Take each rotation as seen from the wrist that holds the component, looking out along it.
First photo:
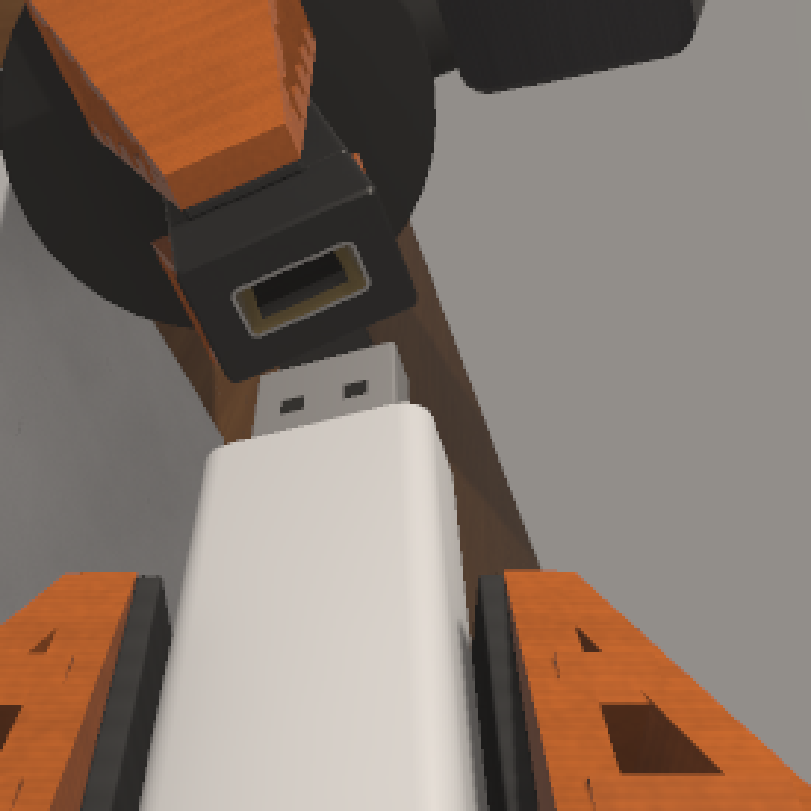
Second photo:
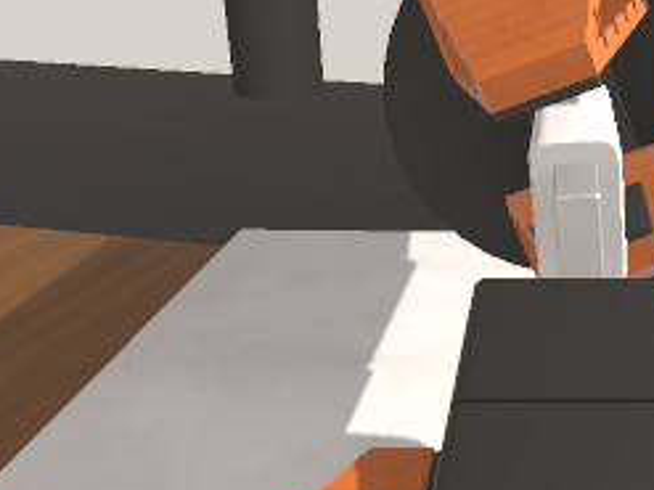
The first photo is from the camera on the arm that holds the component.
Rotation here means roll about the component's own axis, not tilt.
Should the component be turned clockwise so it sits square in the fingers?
Yes

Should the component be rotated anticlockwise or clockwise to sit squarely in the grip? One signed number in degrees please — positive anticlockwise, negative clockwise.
-17
